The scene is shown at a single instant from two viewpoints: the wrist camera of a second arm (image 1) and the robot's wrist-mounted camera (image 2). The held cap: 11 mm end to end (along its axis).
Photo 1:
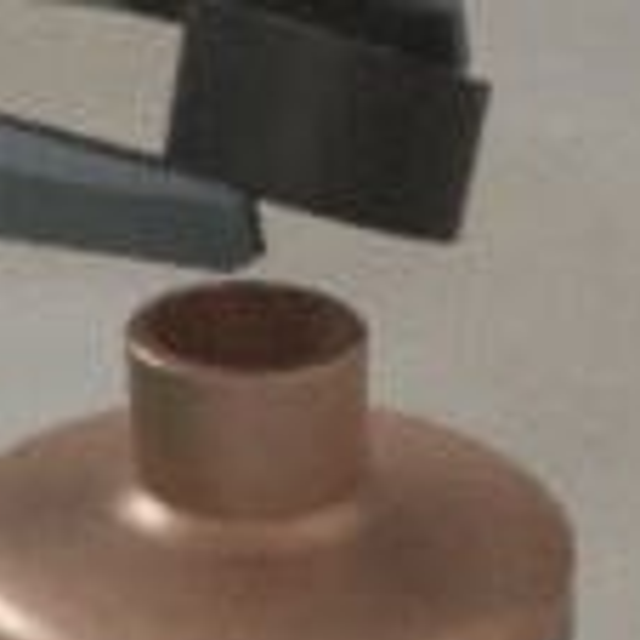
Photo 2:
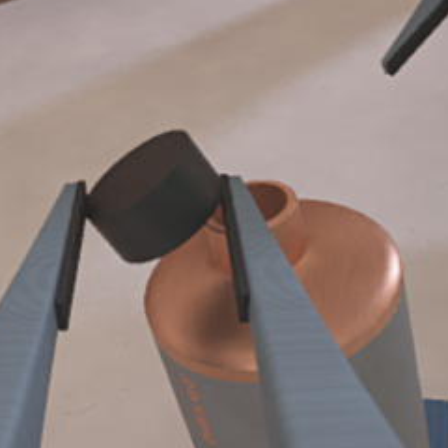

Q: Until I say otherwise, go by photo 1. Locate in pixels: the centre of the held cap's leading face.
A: (312, 201)
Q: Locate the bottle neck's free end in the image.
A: (246, 326)
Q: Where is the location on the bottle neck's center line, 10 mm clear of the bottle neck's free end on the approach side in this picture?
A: (240, 186)
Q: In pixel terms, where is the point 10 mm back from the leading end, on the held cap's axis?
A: (338, 60)
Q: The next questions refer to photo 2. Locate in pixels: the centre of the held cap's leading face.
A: (171, 217)
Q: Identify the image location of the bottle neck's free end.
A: (248, 204)
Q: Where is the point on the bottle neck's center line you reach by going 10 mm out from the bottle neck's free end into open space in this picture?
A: (237, 160)
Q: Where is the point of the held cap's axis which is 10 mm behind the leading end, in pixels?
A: (139, 178)
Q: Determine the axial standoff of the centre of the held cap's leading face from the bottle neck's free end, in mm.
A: 4 mm
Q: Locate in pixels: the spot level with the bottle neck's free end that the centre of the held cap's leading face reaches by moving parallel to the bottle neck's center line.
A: (177, 235)
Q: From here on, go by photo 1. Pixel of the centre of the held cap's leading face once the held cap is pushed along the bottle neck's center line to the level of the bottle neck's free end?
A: (313, 255)
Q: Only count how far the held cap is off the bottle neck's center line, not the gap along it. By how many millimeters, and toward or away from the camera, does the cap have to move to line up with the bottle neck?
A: 14 mm toward the camera.
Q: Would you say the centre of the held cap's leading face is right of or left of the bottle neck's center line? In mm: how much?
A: right, 5 mm
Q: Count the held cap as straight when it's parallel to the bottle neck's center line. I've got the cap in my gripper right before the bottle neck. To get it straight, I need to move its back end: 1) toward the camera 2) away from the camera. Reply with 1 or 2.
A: 1
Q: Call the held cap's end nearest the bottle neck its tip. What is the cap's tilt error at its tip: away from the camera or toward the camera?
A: The tip is off by 14° toward the camera.
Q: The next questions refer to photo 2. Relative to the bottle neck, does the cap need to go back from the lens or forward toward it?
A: Back from the lens, 3 mm.
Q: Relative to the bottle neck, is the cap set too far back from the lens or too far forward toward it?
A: Too far forward toward the lens, 3 mm.
